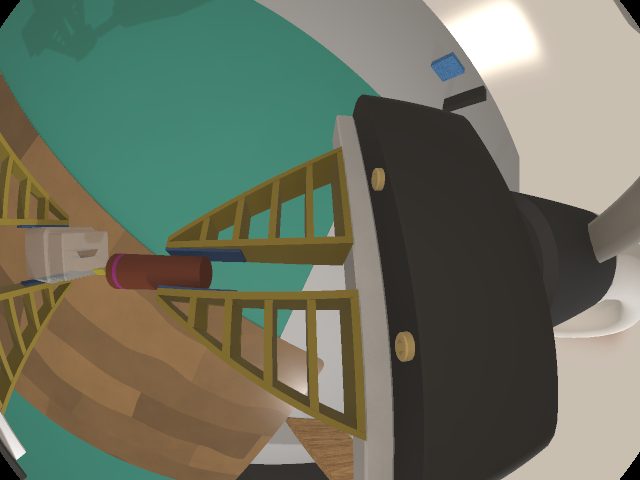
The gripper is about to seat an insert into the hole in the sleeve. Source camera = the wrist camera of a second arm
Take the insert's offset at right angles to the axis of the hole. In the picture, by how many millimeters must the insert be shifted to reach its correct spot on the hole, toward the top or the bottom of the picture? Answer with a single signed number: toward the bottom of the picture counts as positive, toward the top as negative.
-4.5 mm

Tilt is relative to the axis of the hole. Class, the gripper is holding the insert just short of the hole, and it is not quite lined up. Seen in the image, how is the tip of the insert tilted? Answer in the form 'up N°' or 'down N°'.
down 2°

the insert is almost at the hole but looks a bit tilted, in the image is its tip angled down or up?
its tip is angled down.

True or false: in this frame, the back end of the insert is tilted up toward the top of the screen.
True
